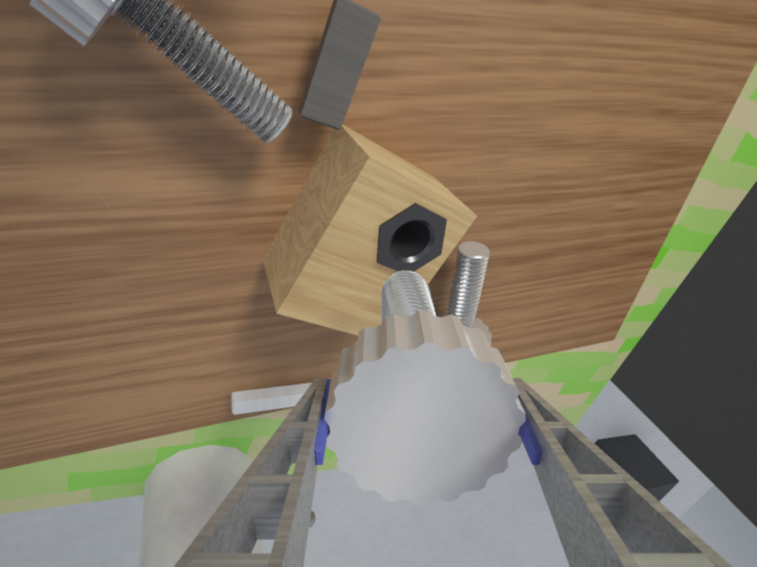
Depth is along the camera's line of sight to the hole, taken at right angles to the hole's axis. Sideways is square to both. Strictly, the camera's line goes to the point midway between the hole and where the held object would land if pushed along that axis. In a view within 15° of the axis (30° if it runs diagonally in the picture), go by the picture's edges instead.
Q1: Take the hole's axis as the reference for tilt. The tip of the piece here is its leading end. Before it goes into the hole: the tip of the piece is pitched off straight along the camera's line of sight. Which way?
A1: Away from the lens

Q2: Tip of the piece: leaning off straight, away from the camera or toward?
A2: Away

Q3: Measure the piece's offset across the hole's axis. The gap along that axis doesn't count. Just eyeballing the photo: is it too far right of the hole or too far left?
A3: It's too far left.

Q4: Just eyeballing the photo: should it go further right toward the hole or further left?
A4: It should go further right.

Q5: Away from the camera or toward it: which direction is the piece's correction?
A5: Away from the camera.

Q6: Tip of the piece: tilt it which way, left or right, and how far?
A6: 8.3° to the left

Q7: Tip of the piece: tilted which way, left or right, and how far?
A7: 8.3° to the right
